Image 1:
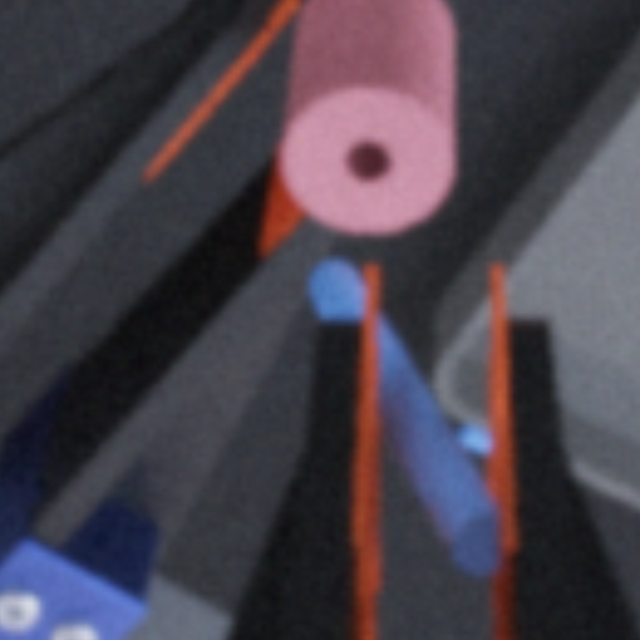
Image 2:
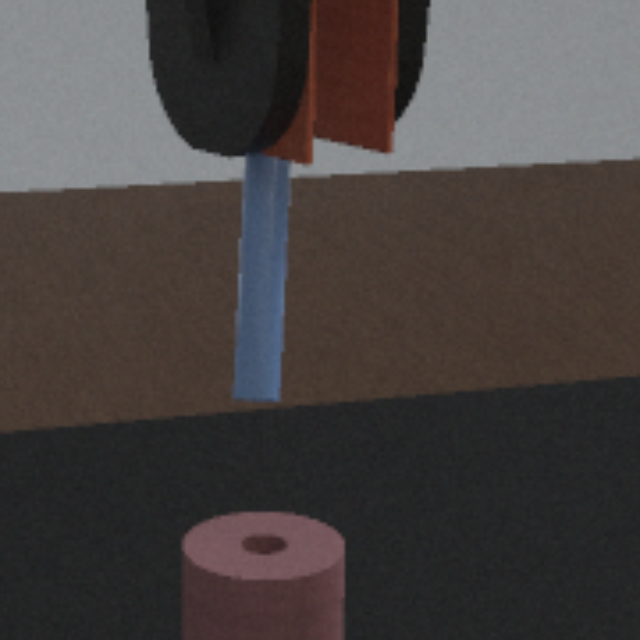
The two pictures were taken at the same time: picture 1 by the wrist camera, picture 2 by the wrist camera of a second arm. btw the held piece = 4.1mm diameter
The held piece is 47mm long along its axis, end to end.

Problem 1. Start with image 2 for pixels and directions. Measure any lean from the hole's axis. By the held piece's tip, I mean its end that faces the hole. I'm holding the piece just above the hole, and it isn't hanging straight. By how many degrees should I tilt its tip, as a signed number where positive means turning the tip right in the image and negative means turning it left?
2°
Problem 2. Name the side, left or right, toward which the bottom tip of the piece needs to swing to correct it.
right
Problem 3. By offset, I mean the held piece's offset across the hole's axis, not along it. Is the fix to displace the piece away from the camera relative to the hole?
Yes
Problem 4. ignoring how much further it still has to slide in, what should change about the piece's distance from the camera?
make it farther
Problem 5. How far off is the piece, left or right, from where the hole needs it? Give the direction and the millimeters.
1 mm left
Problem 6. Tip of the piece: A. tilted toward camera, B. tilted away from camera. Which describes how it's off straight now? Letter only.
A
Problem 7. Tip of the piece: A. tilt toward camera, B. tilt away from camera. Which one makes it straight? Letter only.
B
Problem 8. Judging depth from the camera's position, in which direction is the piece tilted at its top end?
Away from the camera's position
